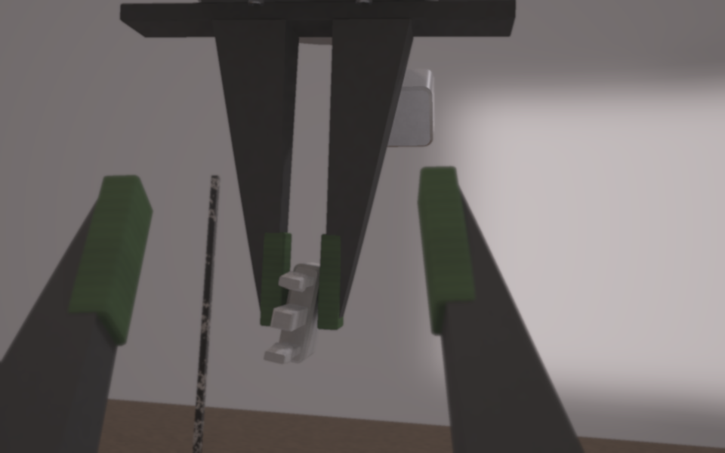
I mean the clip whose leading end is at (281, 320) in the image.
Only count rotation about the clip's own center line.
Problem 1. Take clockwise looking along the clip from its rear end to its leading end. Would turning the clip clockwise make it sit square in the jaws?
Yes

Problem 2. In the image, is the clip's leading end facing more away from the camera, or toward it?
Toward
